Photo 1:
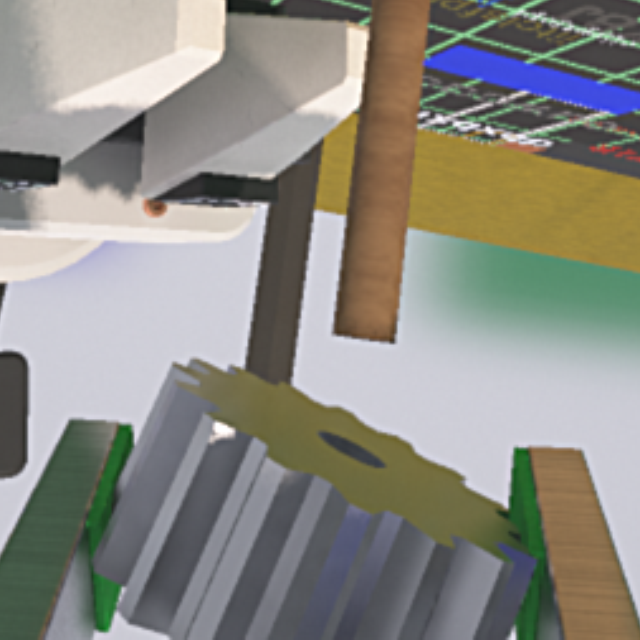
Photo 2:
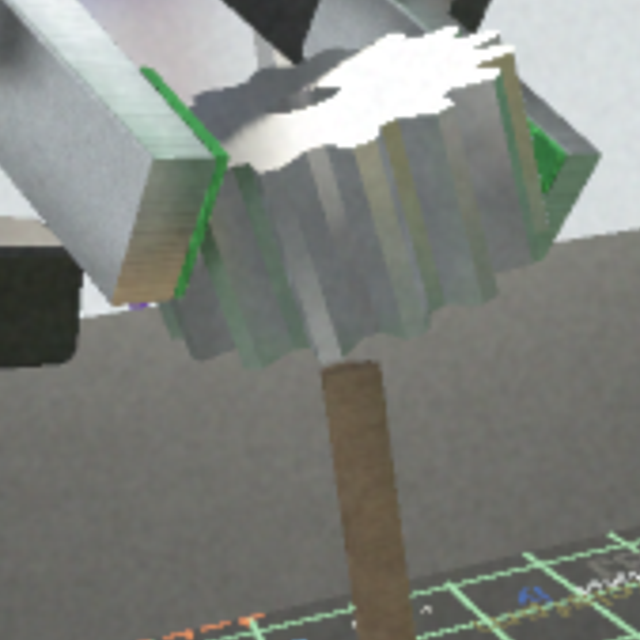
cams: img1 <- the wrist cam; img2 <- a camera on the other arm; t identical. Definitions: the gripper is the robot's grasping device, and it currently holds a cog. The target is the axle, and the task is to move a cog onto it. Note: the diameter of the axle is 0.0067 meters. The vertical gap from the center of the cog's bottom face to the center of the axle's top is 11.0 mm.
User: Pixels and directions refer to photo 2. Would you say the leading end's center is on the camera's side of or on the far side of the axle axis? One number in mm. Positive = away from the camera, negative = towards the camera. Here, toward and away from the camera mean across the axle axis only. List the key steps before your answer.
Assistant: Photo 2: leading end at (355, 267), axle at (350, 367)
Photo 1: leading end at (351, 449), axle at (363, 339)
Let g be the gap along the axis, d the offset away from photo 2's camera, and s the offset to the right in photo 2
s ≈ 1.9 mm
In photo 2 it looks 10.4 mm out along the axis: 0.98 g + 0.18 d = 10.4
In photo 1 it looks 0.0 mm across the axis (right is positive): 0.64 d + 0.77 s = 0.0
Solving: g = 11.0 mm, d = -2.3 mm
Final answer: -2.3

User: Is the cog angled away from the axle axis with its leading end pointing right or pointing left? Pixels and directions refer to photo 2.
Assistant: Right

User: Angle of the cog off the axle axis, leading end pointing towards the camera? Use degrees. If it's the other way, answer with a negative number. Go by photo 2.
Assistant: -16

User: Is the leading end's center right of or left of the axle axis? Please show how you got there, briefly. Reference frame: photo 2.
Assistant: Leading end at (355, 267), axle at (350, 367)
Gap along the axis ≈ 11.0 mm
Pushed straight on, it lands at (368, 368)
Its miss has a component of 17.6 px right
Scale that way ≈ 9.16 px/mm
Offset = 17.6 / 9.16 = 1.9 mm
Final answer: Right
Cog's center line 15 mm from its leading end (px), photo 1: (291, 590)
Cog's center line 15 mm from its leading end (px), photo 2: (314, 132)
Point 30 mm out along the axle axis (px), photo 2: (312, 87)
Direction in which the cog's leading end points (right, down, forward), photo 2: [0.26, 0.84, 0.48]
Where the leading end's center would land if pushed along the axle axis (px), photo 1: (363, 339)
